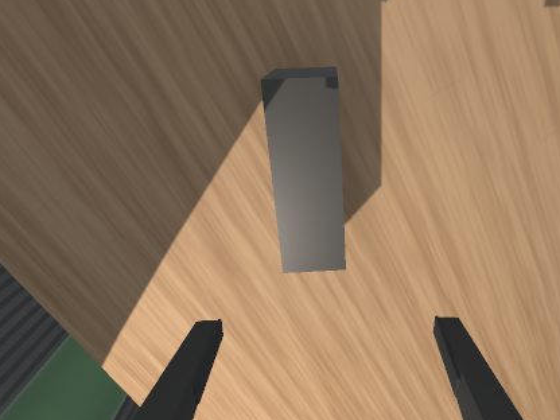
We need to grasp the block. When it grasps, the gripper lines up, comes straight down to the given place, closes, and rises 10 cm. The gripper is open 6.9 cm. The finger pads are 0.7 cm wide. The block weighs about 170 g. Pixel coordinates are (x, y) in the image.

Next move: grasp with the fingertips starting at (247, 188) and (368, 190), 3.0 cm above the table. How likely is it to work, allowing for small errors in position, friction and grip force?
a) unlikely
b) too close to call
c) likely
c
